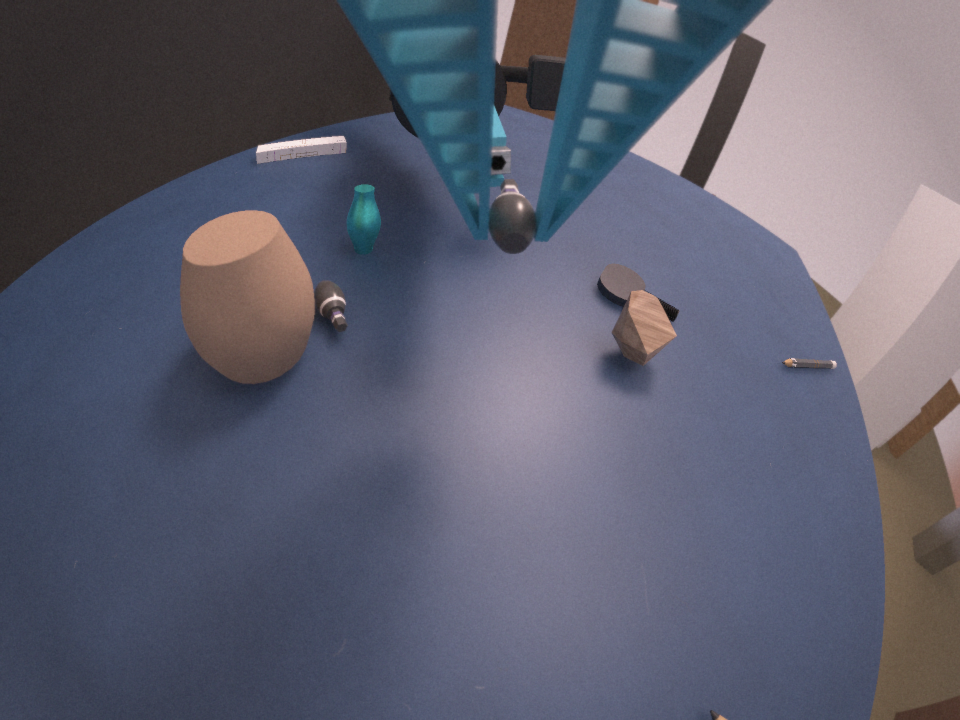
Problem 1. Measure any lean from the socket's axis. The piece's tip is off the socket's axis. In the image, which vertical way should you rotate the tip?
Down
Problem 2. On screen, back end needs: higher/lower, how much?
Higher, 17°
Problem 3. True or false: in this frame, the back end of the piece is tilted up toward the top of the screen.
False
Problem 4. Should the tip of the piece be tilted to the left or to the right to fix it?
The tip should be tilted to the left.
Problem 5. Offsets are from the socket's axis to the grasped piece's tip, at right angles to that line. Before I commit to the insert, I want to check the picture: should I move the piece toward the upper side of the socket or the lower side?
Move it toward the upper side in the picture.
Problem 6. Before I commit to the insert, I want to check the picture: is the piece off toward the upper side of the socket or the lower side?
It's off toward the lower side in the picture.
